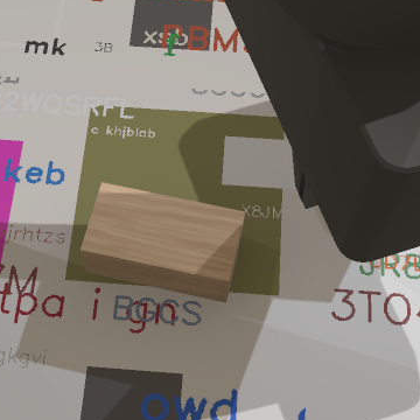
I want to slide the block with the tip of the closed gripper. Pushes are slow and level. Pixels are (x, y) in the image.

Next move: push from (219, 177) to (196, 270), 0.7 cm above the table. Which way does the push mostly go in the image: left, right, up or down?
down

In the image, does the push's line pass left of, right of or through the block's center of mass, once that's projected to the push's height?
Right of it

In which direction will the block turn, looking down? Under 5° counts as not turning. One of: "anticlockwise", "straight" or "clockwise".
clockwise
